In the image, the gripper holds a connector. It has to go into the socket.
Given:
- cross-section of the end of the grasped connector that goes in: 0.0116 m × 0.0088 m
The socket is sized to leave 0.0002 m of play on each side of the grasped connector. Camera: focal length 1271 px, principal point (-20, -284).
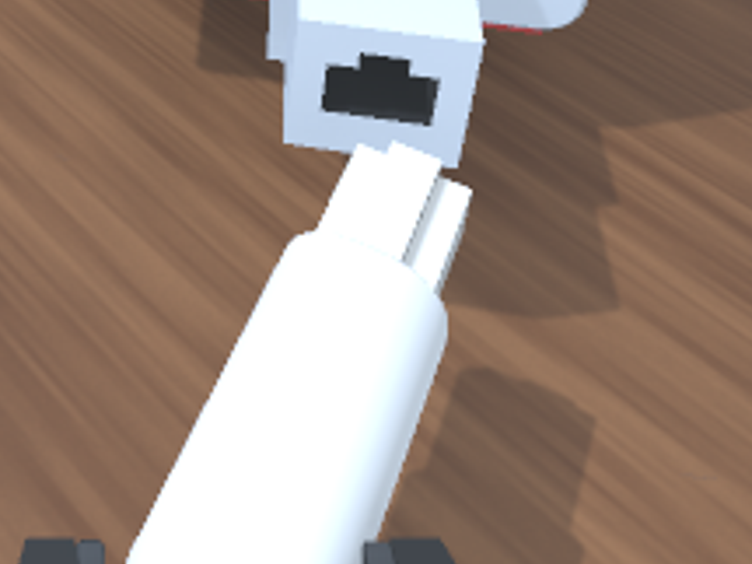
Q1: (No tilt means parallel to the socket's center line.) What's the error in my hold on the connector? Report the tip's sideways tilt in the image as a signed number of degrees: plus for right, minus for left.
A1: 20°
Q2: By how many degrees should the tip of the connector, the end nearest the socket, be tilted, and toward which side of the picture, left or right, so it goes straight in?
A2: 20° to the left
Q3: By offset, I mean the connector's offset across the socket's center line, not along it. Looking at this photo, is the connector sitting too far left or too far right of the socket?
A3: It's sitting too far right.
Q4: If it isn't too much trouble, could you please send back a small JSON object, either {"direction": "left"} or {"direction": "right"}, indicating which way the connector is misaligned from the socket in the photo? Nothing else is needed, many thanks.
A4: {"direction": "right"}
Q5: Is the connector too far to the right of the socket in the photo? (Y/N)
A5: Y
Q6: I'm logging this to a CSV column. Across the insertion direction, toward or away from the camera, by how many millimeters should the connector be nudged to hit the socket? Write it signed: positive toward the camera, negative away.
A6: 1.9
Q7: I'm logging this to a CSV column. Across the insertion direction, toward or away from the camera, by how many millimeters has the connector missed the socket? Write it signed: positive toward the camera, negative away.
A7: -1.9
